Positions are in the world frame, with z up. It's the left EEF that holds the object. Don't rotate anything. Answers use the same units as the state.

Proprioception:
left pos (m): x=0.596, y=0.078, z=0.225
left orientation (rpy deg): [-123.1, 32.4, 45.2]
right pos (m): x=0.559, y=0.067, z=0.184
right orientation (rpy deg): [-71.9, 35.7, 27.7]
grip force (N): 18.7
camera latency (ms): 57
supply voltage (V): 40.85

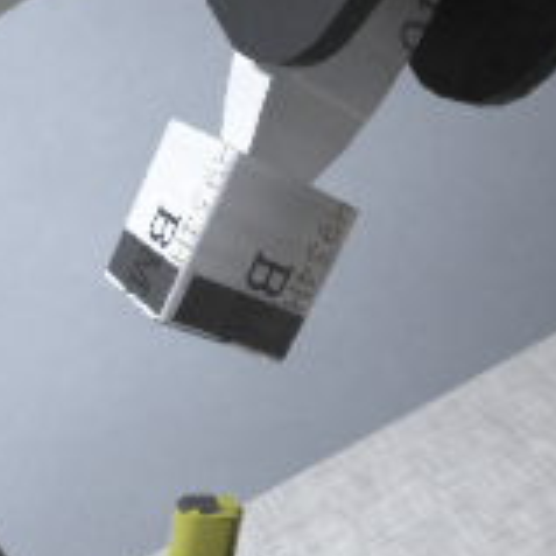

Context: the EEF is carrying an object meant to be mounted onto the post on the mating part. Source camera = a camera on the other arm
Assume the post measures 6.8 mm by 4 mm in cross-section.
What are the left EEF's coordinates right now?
x=0.596, y=0.078, z=0.225
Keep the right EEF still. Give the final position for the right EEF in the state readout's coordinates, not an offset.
x=0.559, y=0.067, z=0.184
